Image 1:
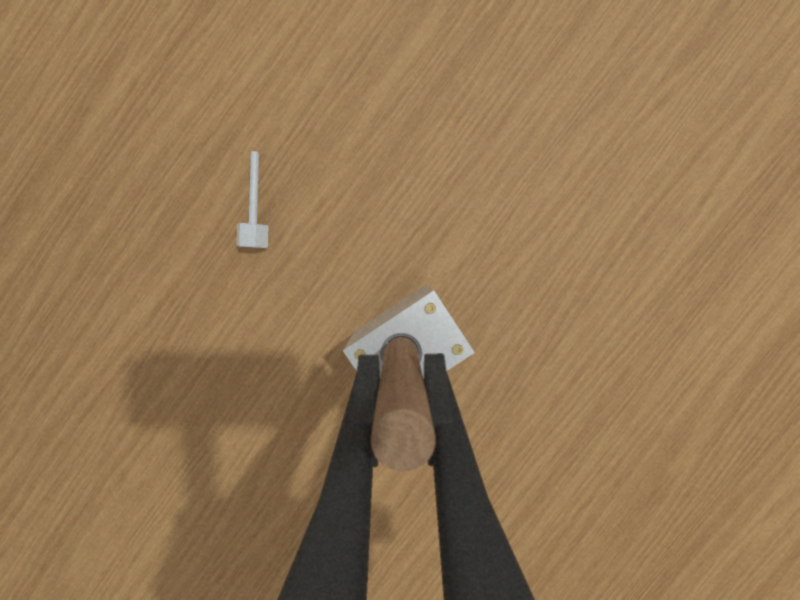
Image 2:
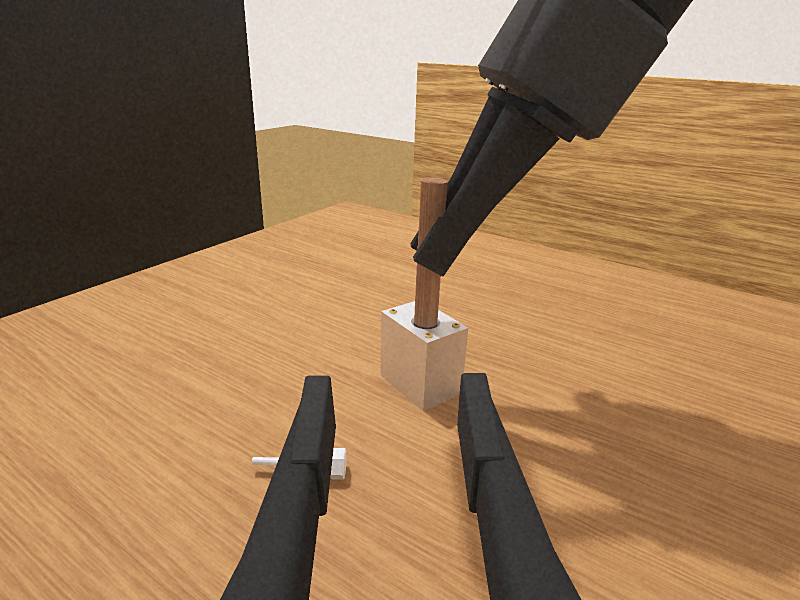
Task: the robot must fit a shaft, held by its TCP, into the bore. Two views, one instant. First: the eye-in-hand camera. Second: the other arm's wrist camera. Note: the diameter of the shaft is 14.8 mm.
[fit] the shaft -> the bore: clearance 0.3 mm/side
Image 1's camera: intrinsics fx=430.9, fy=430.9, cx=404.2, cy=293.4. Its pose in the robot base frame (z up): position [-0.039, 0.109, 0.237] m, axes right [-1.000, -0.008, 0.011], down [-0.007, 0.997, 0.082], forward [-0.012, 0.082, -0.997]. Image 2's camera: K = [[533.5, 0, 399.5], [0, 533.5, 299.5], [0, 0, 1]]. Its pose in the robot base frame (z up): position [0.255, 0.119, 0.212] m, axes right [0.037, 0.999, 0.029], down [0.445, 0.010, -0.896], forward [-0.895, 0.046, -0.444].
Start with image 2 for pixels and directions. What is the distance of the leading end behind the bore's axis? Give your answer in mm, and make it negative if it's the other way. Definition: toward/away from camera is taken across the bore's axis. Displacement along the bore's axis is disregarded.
-0.1
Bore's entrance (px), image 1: [401, 353]
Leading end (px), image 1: [401, 353]
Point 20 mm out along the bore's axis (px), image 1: [401, 364]
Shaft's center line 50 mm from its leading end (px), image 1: [401, 388]
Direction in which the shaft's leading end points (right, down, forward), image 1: [-0.01, -0.09, 1.00]
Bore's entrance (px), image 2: [425, 321]
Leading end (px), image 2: [425, 321]
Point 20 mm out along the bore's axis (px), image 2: [427, 293]
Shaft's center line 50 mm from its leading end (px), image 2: [430, 247]
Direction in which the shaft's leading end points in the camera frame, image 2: [-0.03, 0.90, 0.44]
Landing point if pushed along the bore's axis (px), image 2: [425, 322]
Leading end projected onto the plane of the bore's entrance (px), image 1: [401, 353]

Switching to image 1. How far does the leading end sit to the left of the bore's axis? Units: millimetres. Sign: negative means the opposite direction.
0.1
